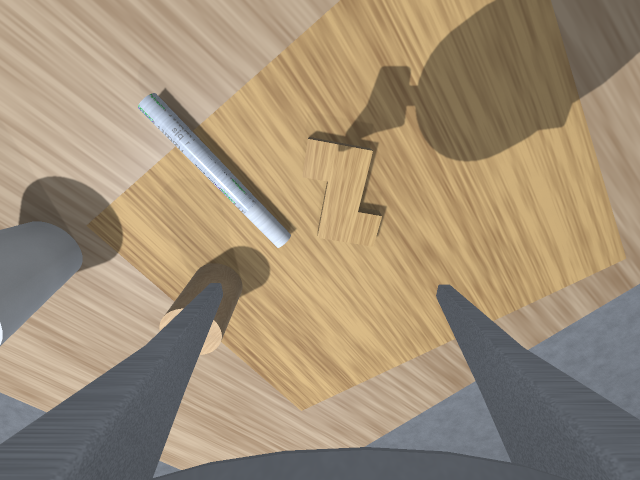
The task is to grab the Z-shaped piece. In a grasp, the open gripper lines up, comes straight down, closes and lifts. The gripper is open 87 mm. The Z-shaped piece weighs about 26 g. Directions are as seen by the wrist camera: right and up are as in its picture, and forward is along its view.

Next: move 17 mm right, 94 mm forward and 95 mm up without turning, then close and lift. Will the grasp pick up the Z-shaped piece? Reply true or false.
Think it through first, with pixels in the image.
Open fingertips: [288, 136] and [407, 137]
Their height above the table: 8 mm
Way in: clear.
The fingers overlap it by 5 mm from their tips.
They meet a corner or a slope.
That's too steep for friction to hold.
Answer: false
